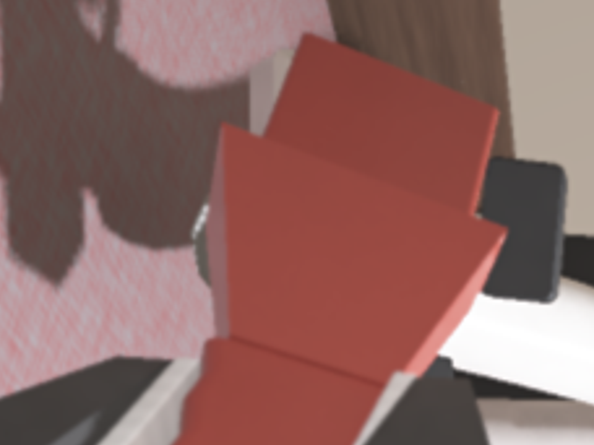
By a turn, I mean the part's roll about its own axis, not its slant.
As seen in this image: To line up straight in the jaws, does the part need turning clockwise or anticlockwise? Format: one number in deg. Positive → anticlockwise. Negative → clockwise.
22.6
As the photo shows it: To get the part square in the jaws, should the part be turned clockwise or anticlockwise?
Anticlockwise
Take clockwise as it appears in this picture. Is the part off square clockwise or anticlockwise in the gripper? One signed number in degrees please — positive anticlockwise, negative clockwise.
-22.6
